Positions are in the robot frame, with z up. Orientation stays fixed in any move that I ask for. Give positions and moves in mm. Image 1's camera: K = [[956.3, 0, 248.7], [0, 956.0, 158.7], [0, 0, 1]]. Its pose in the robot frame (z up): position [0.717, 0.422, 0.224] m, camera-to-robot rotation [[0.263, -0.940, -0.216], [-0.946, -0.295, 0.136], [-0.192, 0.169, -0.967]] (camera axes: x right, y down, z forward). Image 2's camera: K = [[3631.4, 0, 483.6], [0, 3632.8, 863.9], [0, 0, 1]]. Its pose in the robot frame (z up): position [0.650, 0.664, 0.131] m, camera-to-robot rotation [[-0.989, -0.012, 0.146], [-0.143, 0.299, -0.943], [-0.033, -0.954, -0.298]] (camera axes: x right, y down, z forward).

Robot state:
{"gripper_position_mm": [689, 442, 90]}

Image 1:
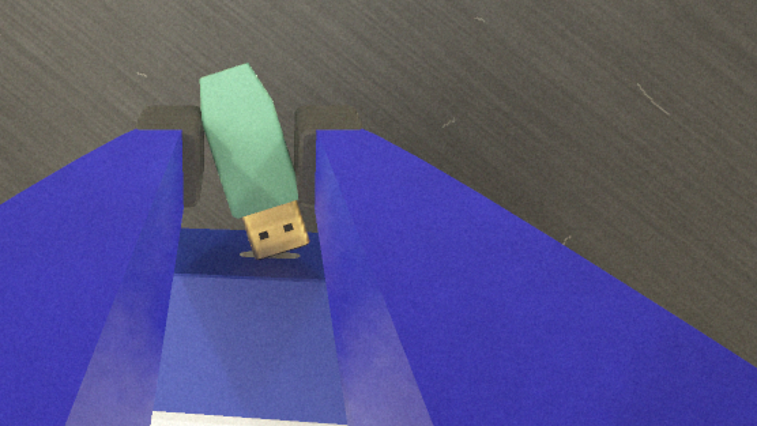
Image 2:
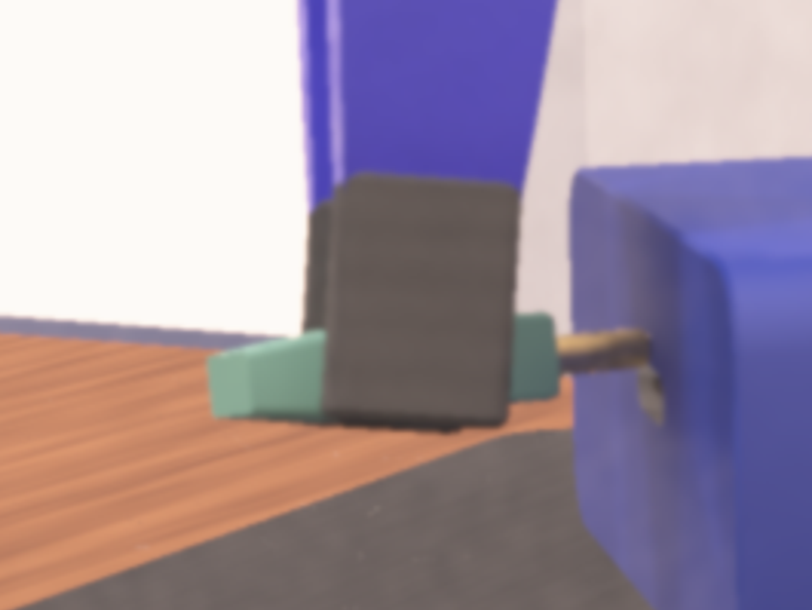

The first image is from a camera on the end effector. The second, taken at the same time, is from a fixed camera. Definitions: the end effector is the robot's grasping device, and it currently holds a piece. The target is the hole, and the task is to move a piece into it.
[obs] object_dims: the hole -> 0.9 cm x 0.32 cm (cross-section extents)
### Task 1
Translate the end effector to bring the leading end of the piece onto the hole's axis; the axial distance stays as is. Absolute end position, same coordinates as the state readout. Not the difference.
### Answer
[688, 444, 88]
